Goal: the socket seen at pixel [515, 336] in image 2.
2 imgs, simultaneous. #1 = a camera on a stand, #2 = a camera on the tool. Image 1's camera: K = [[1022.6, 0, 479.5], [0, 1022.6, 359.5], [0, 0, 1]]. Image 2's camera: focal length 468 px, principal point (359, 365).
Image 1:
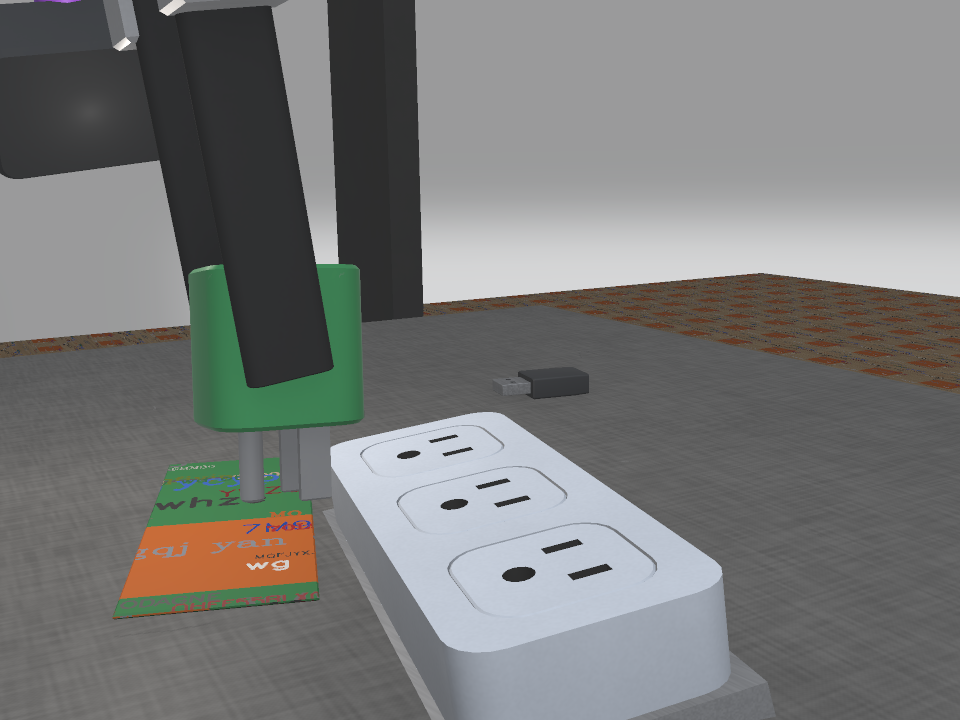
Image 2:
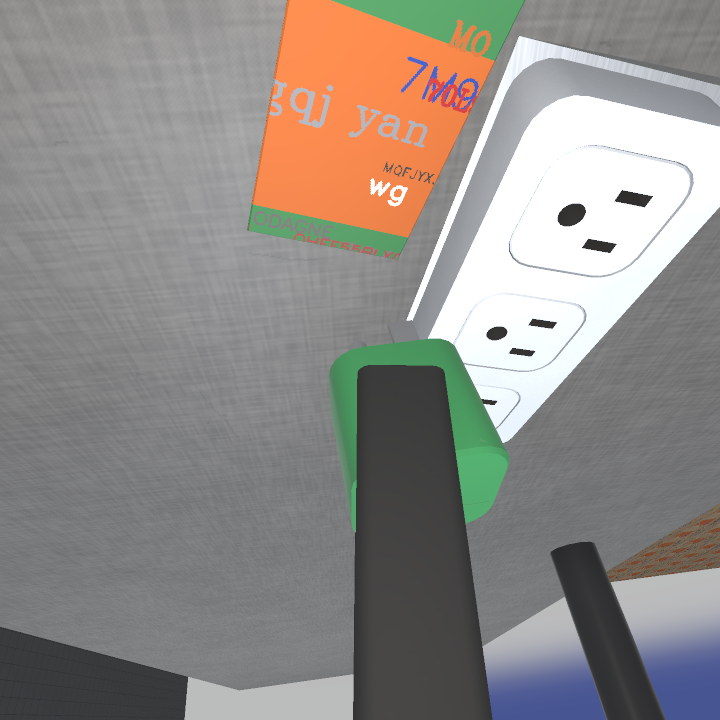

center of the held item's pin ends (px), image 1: (281, 497)
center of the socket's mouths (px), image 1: (480, 497)
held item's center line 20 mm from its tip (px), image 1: (277, 399)
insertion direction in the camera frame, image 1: [0.13, 0.96, 0.23]
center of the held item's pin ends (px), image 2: (378, 343)
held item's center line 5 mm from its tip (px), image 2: (383, 356)
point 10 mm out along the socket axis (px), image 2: (523, 362)
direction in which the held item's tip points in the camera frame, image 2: [-0.18, -0.69, 0.70]
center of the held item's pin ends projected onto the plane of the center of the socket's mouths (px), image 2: (378, 315)
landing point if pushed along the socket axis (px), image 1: (290, 544)
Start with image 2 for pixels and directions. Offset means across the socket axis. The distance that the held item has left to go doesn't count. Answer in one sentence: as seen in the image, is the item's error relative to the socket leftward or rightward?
Its error is leftward.
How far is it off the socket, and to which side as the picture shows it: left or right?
37 mm to the left
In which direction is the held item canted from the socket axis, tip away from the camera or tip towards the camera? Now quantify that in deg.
away, 4 degrees
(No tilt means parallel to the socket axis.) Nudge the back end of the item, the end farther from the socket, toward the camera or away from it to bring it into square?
Away from it
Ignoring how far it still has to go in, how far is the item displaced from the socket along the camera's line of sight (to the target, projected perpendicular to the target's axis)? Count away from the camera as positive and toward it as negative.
-18 mm
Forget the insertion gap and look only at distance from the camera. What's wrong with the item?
Too close to the camera.
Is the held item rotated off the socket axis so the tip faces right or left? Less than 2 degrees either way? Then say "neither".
left
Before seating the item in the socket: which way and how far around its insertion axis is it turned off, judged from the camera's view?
counterclockwise 10°
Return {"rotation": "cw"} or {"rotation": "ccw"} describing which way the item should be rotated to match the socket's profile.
{"rotation": "cw"}
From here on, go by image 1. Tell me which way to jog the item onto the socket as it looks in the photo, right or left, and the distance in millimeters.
Right, 41 millimeters
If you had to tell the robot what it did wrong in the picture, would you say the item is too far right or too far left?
I'd say it's too far left.
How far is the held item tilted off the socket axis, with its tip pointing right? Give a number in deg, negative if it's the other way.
-8
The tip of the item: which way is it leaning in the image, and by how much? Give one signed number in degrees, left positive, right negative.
8°
